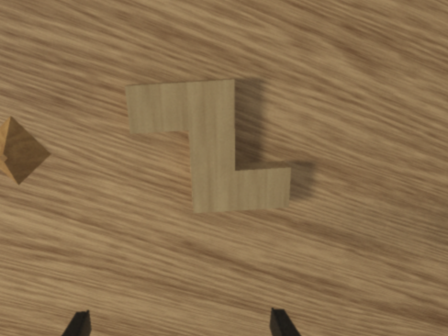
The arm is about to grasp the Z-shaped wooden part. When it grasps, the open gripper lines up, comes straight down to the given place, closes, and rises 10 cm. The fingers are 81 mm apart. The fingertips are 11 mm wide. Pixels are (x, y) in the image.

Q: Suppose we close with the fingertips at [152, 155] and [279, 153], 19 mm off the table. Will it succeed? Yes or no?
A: No
